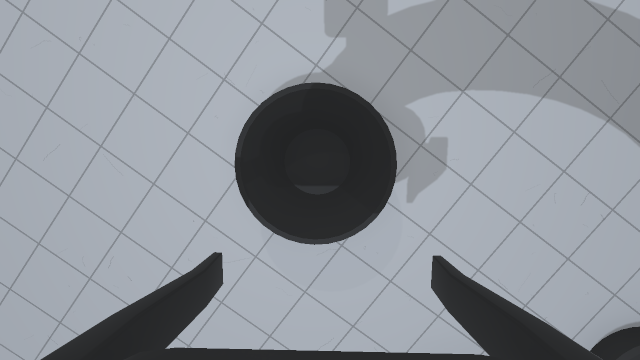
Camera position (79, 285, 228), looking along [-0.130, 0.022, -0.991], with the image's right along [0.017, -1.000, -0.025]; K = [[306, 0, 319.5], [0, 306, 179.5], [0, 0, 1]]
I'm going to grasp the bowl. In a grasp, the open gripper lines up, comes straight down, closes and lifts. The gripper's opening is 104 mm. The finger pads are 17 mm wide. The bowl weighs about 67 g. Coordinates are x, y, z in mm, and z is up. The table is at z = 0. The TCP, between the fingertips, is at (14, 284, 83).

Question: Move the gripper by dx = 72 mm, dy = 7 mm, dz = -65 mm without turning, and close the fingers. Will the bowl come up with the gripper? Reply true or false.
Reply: true
